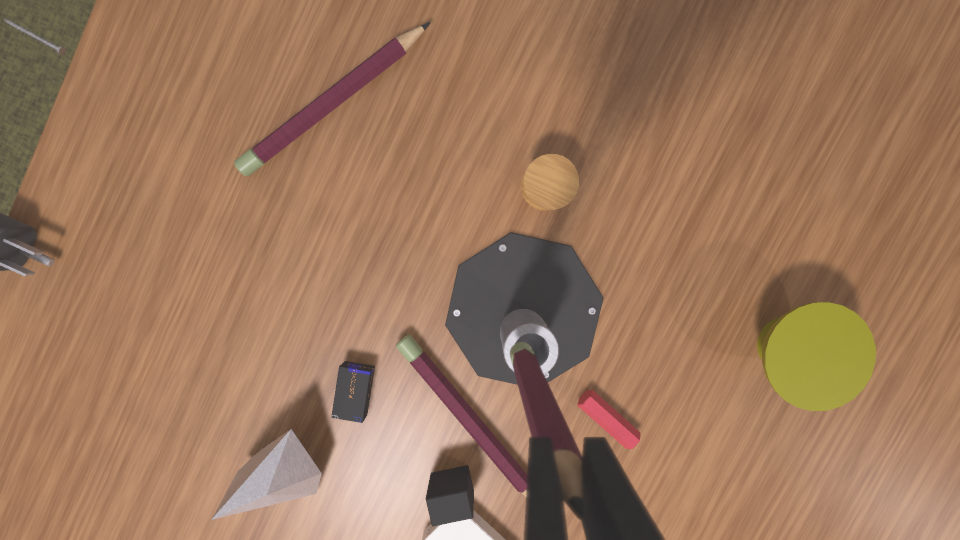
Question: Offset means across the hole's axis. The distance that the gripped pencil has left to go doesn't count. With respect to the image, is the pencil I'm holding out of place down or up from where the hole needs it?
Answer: up
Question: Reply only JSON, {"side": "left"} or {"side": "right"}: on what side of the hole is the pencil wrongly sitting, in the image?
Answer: {"side": "left"}
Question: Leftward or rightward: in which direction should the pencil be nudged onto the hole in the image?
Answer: Rightward
